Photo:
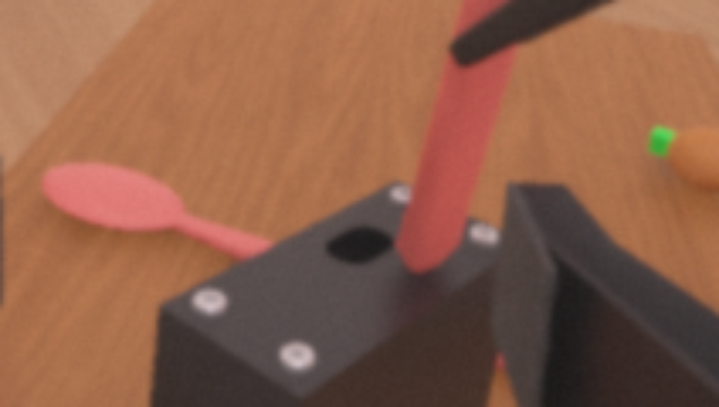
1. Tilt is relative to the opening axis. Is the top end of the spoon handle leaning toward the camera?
Yes

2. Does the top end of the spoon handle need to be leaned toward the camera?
No

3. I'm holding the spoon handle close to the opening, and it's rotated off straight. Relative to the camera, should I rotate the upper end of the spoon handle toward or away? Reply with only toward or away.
away

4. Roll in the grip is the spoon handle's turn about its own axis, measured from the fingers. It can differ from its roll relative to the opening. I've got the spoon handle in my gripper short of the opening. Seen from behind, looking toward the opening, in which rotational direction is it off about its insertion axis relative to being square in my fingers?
Clockwise

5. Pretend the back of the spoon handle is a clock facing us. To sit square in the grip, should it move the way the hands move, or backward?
It should move backward, 11°.

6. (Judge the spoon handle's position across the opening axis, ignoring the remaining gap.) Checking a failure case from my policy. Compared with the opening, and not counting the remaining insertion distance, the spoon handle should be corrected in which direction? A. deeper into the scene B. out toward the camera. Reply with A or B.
A

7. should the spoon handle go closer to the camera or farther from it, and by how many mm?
farther from the camera, 2.1 mm

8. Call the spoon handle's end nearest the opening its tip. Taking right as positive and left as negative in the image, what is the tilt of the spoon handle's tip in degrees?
-4°

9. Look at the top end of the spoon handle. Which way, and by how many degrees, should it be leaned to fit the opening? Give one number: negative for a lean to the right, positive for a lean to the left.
+4°

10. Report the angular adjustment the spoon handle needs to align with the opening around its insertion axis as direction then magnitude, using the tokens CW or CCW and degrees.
CCW 11

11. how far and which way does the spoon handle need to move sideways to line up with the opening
11.1 mm left
